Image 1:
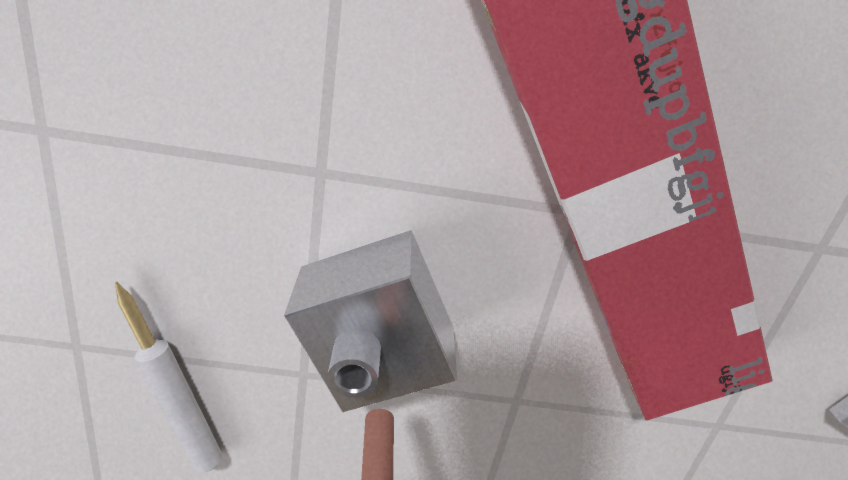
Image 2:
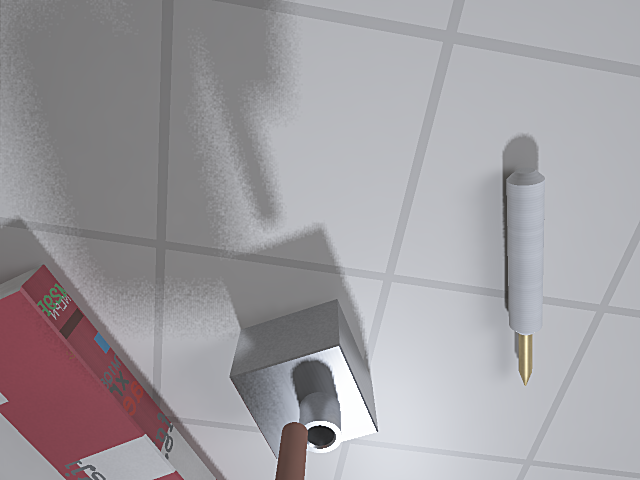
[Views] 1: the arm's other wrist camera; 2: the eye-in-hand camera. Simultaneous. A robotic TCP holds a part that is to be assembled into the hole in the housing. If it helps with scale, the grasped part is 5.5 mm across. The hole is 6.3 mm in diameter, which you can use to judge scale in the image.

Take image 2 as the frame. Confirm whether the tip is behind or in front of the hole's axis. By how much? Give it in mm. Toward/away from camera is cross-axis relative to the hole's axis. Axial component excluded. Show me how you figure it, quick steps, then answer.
Image 2: tip at (294, 432), hole at (320, 437)
Image 1: tip at (379, 418), hole at (352, 378)
Let g be the gap along the axis, d the offset away from image 2's camera, and s the offset to the right in image 2
s ≈ -5.5 mm
In image 2 it looks -0.9 mm out along the axis: 0.72 g + 0.69 d + 0.02 s = -0.9
In image 1 it looks 6.6 mm out along the axis: 0.68 g - 0.72 d + 0.1 s = 6.6
Solving: g = 4.4 mm, d = -5.8 mm
So: In front, 5.8 mm
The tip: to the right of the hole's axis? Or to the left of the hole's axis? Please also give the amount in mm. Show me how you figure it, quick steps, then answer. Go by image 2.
Tip at (294, 432), hole at (320, 437)
Gap along the axis ≈ 4.4 mm
Pushed straight in, it lands at (295, 417)
Its miss has a component of 24.8 px to the left
Scale that way ≈ 4.51 px/mm
Offset = 24.8 / 4.51 = 5.5 mm
So: Left, 5.5 mm
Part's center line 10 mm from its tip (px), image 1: (377, 464)
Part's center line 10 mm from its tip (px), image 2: (291, 468)
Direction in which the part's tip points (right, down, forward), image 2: [0.03, -0.38, 0.93]
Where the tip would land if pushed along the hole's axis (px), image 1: (381, 401)
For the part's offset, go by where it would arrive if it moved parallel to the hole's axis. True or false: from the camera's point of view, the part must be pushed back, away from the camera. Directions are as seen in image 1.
False
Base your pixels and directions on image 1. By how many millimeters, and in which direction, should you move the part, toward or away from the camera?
5.2 mm toward the camera
